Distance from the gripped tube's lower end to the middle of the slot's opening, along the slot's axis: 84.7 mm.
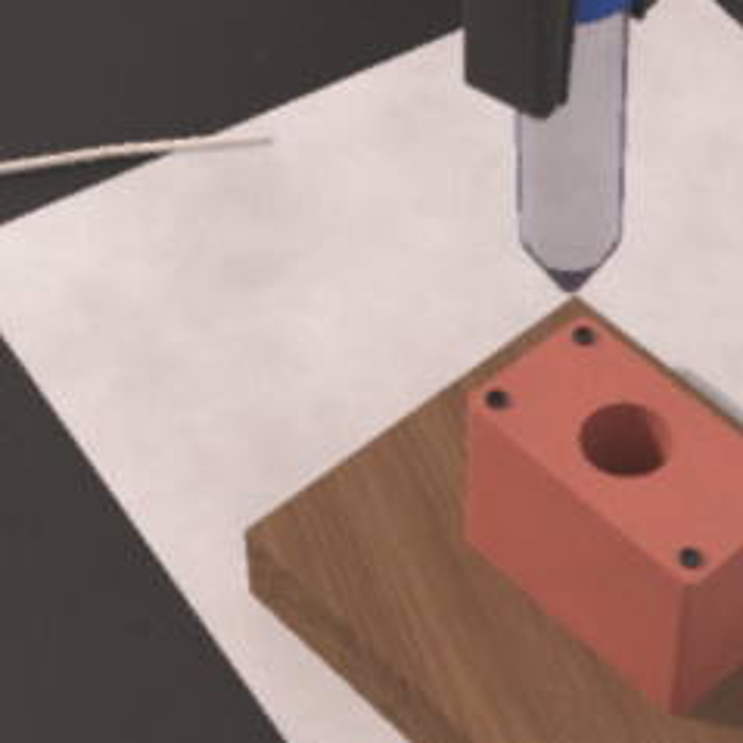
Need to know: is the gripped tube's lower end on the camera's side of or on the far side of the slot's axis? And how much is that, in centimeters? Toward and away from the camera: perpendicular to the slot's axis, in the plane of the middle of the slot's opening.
3.03 cm to the camera's side
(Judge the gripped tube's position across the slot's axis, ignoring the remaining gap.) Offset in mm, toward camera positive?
30.3 mm
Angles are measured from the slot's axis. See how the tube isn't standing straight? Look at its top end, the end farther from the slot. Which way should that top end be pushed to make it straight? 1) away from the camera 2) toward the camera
1
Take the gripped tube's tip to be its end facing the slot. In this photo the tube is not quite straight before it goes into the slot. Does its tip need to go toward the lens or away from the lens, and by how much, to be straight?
Toward the lens, 7°
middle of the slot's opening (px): (626, 439)
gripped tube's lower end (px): (570, 283)
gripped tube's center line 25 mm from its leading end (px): (570, 206)
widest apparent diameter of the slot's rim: 96 px
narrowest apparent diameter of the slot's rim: 74 px
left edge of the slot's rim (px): (578, 436)
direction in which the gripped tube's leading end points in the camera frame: [-0.01, 0.63, 0.78]
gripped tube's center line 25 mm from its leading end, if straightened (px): (574, 194)
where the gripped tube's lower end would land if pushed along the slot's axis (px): (555, 542)
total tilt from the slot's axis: 7°
